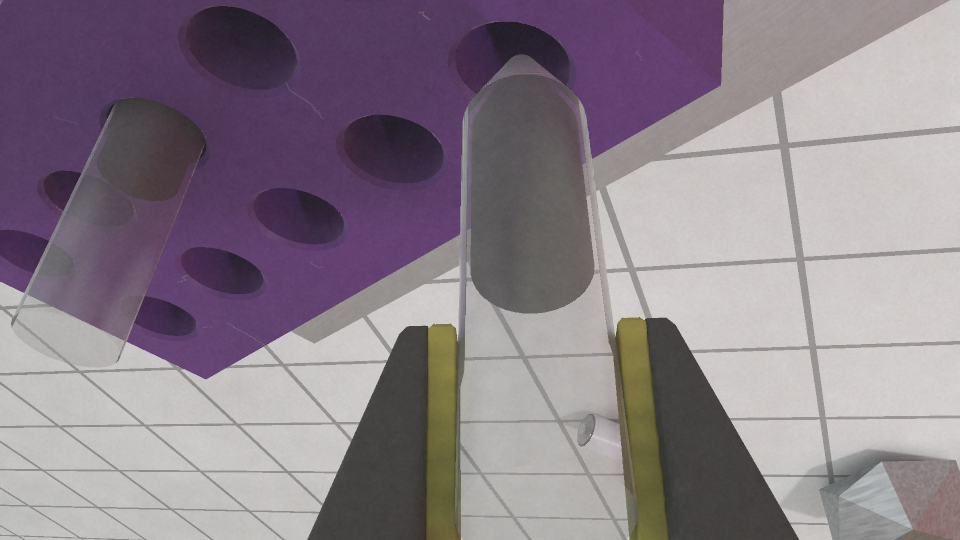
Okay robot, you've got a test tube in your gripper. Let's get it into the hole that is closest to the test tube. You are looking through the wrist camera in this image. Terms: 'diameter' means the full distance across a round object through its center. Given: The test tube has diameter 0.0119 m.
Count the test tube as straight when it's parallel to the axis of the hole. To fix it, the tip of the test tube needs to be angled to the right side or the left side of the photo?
It needs to be angled to the right side.

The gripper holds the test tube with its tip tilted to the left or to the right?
The tip is tilted to the left.

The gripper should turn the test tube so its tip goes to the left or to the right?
So the tip goes to the right.

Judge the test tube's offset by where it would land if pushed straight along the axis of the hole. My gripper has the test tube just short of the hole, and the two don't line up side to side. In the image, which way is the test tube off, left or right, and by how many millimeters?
Right, 0.9 mm

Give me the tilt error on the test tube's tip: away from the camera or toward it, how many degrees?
Away from the camera, 14°

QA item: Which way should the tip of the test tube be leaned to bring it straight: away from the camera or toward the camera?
The tip should be leaned 14° toward the camera.

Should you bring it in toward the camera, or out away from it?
Out away from it
